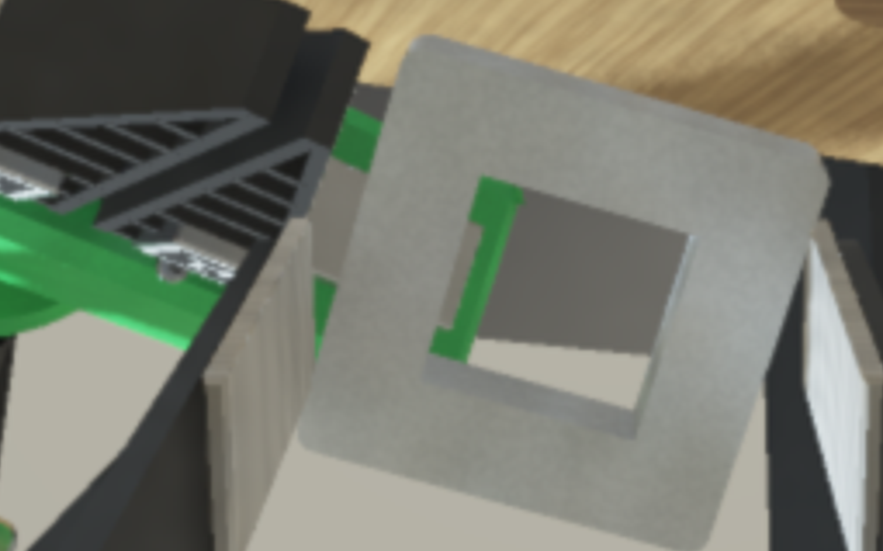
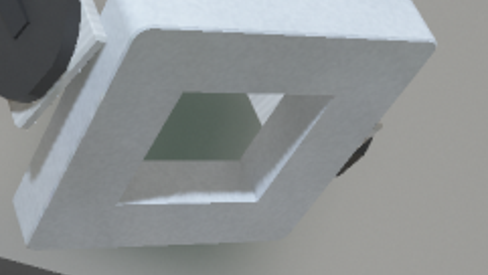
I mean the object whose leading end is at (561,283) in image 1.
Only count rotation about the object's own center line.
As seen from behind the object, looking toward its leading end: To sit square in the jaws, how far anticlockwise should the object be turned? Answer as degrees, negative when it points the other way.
+17

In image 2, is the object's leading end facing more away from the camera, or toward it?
Toward

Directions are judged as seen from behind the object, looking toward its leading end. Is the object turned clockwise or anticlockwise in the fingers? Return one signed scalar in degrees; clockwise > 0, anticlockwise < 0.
+17
